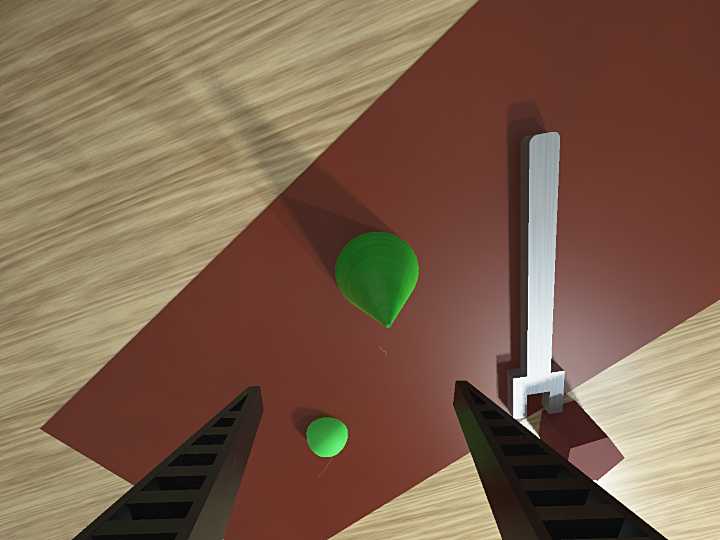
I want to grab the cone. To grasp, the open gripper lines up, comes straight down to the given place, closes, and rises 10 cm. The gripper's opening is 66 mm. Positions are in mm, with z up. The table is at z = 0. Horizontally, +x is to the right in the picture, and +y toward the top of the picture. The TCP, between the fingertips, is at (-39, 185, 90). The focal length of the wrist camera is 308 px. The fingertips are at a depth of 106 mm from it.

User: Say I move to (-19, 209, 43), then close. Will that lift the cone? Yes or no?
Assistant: No

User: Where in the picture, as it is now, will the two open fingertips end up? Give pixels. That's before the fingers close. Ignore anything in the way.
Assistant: (328, 281) and (471, 278)
